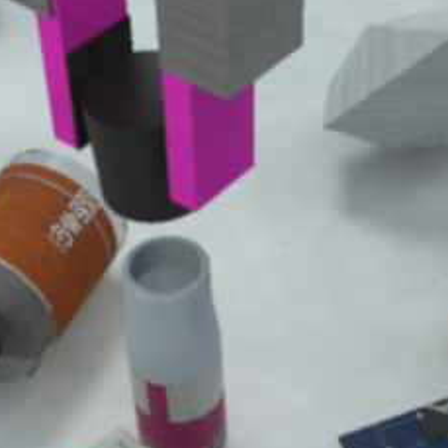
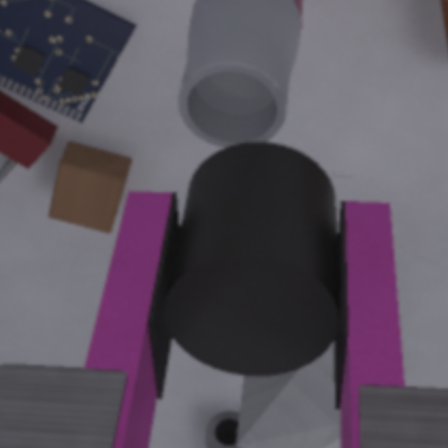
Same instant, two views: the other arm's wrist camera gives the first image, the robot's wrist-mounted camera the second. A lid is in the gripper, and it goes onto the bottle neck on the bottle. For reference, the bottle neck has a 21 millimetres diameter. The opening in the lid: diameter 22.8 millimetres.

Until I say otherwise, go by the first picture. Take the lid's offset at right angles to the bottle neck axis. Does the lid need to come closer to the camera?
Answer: Yes.

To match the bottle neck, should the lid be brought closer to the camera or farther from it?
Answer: Closer
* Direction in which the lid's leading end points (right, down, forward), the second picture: [0.06, -0.55, 0.84]

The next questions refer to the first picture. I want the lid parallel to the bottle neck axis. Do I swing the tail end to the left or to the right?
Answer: Right

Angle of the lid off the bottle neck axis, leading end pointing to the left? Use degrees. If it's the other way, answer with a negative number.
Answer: -3
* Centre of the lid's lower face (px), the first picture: [158, 183]
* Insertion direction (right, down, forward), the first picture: [0.05, 0.68, 0.74]
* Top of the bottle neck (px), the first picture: [165, 265]
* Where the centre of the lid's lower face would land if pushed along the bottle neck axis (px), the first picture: [163, 235]
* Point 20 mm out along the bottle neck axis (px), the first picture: [159, 202]
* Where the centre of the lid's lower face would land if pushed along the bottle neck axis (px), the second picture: [268, 139]
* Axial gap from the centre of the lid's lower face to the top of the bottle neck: 16.9 mm
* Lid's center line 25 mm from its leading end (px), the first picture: [144, 98]
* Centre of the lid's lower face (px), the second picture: [261, 200]
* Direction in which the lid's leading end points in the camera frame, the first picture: [0.10, 0.65, 0.75]
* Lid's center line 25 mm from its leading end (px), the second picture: [252, 306]
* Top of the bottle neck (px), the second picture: [231, 108]
